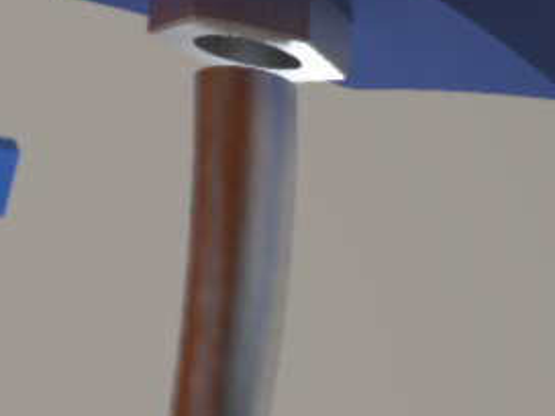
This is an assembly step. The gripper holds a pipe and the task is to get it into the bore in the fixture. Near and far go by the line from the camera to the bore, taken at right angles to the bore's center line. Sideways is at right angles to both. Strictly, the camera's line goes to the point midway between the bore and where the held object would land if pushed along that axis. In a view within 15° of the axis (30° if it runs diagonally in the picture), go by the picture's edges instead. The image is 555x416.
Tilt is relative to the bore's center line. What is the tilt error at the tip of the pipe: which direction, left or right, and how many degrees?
Left, 6°

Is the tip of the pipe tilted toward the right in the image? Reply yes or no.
no

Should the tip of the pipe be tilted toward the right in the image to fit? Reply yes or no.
yes

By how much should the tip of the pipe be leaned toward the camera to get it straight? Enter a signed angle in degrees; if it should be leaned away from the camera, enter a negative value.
7°

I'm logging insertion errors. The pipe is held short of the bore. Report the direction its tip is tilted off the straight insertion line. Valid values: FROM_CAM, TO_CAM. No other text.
FROM_CAM

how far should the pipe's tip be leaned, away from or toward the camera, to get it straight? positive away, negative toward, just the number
-7°
